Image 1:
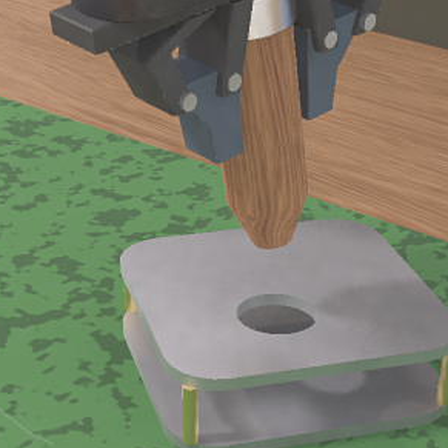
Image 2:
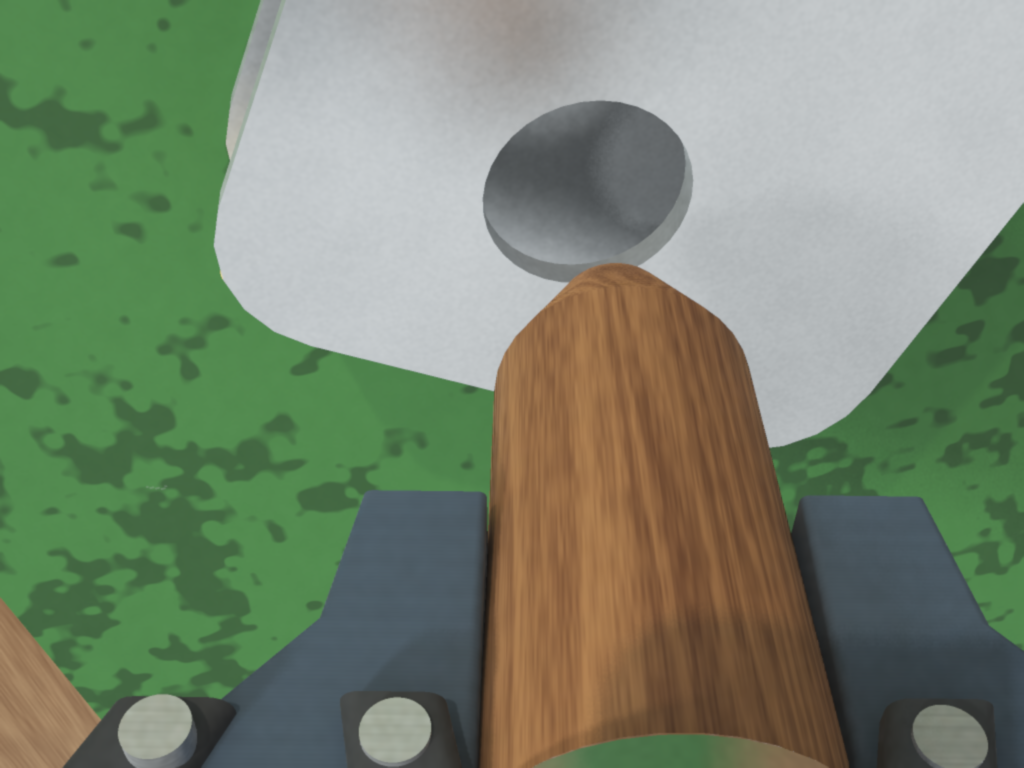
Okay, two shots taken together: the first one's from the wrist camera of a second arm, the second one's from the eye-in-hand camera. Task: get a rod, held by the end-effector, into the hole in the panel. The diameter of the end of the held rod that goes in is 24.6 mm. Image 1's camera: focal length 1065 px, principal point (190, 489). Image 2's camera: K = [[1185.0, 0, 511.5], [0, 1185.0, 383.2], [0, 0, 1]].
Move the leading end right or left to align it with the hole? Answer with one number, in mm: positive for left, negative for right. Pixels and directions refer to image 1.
-2.7
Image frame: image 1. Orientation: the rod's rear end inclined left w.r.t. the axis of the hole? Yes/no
yes
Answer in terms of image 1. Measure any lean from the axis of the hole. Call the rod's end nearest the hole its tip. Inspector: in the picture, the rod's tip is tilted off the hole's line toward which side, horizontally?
Right
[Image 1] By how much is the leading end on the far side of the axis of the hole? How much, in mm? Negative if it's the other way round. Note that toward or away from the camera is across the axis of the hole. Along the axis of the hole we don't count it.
0.3
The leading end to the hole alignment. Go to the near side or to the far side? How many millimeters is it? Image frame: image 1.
near side, 0.3 mm
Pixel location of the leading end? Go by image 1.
(272, 239)
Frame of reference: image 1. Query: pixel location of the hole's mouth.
(276, 313)
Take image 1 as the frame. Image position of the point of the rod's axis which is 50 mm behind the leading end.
(253, 76)
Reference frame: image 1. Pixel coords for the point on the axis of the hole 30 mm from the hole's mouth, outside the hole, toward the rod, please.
(282, 226)
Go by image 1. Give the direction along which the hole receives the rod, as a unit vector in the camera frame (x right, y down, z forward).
[0.00, 0.78, 0.63]
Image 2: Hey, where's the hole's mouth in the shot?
(588, 197)
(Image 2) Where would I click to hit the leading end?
(613, 312)
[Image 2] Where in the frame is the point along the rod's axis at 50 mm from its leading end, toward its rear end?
(651, 689)
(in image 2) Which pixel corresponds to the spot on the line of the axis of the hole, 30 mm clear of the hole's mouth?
(636, 352)
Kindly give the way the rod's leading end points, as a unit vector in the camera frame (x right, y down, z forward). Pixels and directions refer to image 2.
[0.01, -0.59, 0.80]
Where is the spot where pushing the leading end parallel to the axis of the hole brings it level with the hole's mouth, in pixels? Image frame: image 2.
(575, 183)
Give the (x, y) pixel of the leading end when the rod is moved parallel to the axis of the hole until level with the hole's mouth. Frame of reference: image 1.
(268, 312)
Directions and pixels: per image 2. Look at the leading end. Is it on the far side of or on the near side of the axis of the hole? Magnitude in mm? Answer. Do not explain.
near side, 2.5 mm
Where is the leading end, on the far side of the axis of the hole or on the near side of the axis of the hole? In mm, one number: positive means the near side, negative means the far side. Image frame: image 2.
2.5
